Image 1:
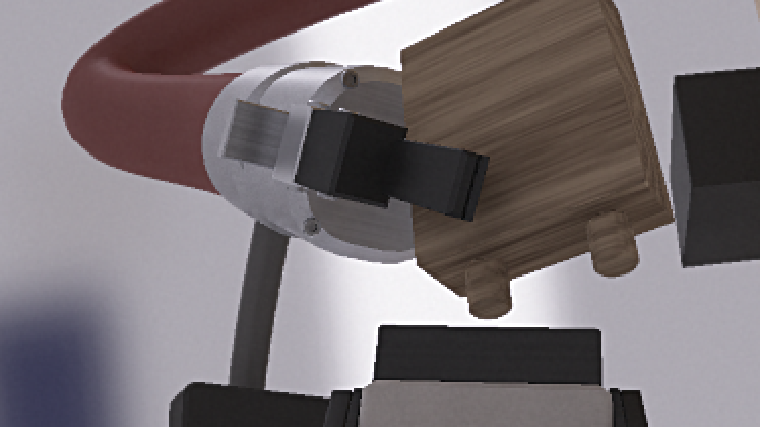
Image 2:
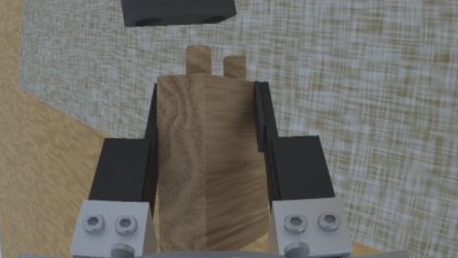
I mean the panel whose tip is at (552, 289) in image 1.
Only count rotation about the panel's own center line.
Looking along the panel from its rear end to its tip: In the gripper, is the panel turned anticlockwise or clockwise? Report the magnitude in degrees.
28.8 degrees anticlockwise
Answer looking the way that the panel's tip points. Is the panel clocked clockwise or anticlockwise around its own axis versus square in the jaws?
Anticlockwise
